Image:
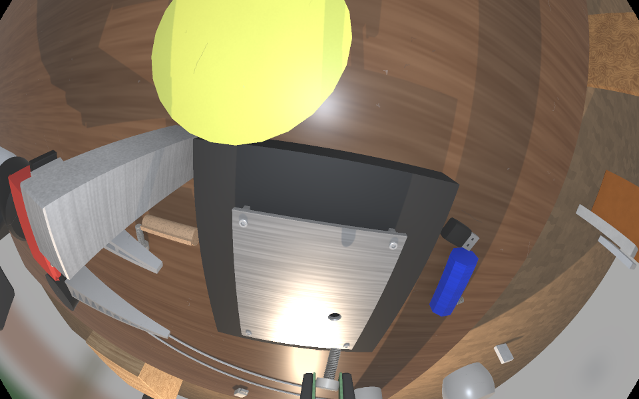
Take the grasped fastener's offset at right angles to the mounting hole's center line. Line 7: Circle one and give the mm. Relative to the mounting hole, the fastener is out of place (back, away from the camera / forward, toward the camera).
Forward, toward the camera, 3.9 mm
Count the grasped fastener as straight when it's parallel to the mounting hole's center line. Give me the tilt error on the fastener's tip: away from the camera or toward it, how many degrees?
Toward the camera, 14.7°
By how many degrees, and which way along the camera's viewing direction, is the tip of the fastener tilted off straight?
14.7° toward the camera
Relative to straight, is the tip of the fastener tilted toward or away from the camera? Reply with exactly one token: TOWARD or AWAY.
TOWARD
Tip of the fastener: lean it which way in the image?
Left
